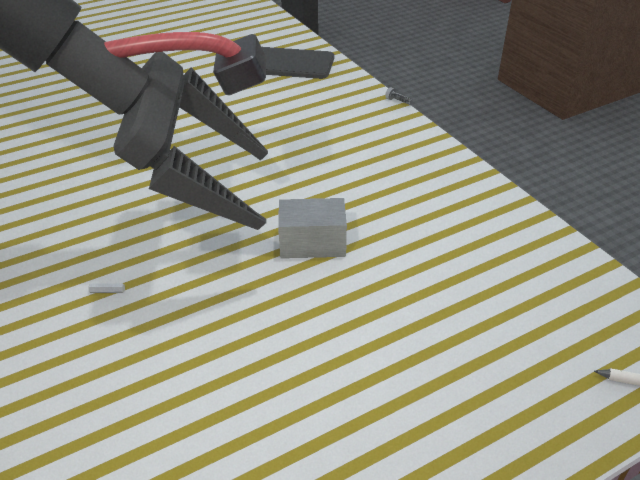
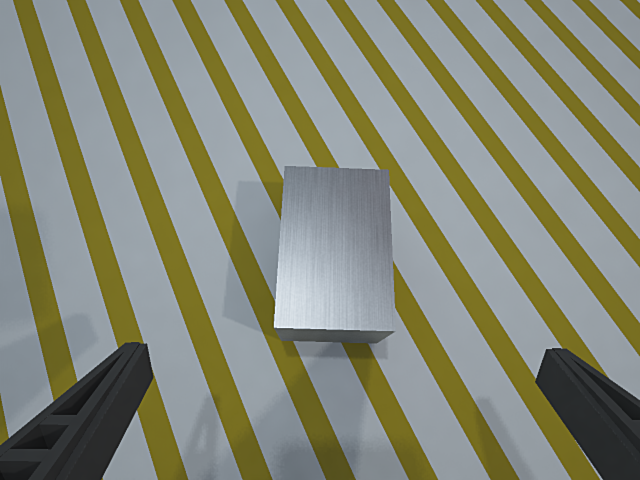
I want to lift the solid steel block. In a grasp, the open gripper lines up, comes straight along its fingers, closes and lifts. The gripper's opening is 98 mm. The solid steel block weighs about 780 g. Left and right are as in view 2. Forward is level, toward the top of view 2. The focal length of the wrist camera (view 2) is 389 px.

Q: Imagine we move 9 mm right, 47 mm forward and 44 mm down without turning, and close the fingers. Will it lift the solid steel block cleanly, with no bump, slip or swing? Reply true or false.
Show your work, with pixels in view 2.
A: Open fingertips: (233, 244) and (477, 249)
Their height above the table: 25 mm
Way in: clear.
The fingers overlap it by 25 mm from their tips.
Width at the pads: 41 mm
Once gripped, the pads press on it head-on.
Weight: about 780 g
Center of mass: (332, 258)
The pads can hold that.
Answer: true
